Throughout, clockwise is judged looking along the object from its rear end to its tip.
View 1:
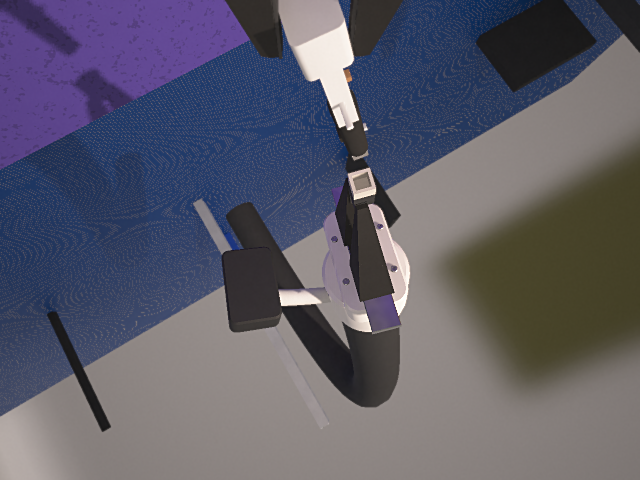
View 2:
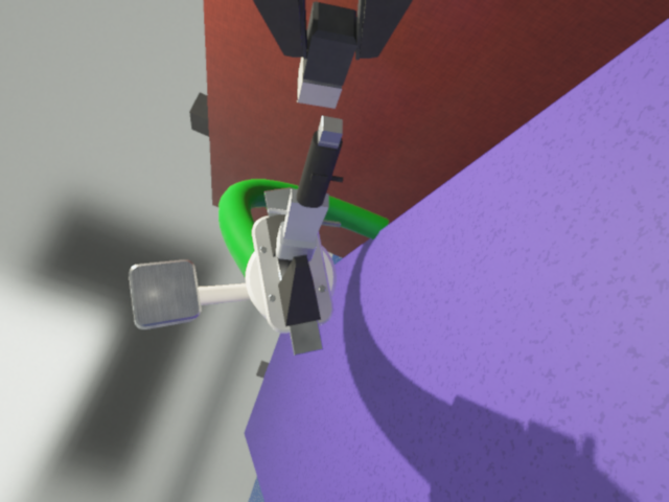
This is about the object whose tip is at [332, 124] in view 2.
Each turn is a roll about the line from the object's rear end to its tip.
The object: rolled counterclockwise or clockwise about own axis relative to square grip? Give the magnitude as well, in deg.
16.0° counterclockwise
